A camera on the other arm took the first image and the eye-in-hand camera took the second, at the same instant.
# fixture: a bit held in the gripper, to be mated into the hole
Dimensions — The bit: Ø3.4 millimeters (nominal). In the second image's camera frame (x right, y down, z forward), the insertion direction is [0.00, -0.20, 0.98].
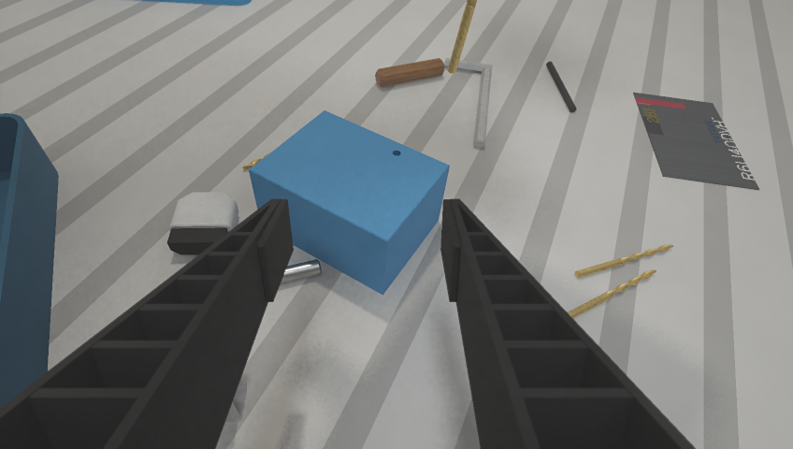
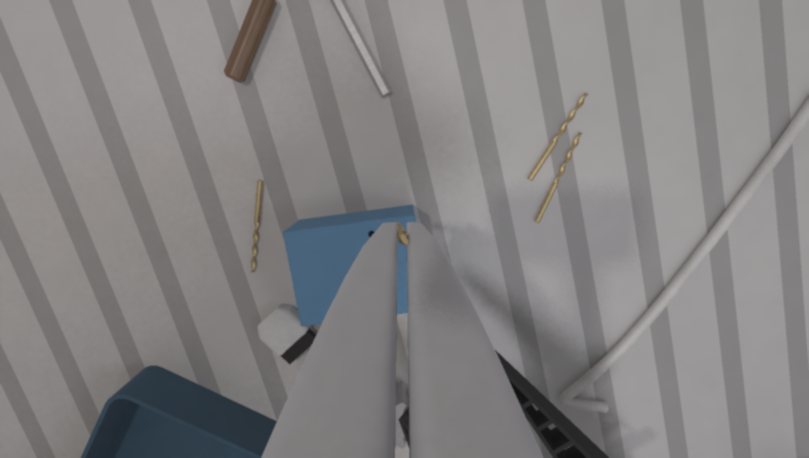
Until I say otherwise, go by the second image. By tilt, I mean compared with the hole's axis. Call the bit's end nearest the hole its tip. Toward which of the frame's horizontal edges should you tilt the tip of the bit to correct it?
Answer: Toward the top edge

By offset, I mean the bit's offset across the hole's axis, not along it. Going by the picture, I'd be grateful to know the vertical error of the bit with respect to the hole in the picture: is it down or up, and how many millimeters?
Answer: Up, 12.2 mm

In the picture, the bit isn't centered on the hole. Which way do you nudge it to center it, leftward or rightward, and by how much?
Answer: Leftward, 13.3 mm

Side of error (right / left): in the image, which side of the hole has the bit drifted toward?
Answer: Right

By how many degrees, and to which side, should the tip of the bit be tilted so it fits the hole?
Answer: 3° to the right

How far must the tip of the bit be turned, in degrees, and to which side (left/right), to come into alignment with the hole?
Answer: 3 degrees, right
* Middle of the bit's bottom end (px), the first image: [451, 71]
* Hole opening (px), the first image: [396, 153]
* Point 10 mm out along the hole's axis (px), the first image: [398, 135]
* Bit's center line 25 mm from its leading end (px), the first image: [470, 4]
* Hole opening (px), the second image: [371, 234]
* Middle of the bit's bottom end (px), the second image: [396, 225]
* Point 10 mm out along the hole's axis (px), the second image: [370, 238]
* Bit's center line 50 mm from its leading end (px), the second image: [403, 237]
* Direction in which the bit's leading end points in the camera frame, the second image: [-0.05, -0.08, 1.00]
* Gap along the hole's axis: 40.5 mm
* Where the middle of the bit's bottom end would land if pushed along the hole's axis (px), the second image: [397, 210]
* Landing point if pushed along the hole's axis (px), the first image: [436, 153]
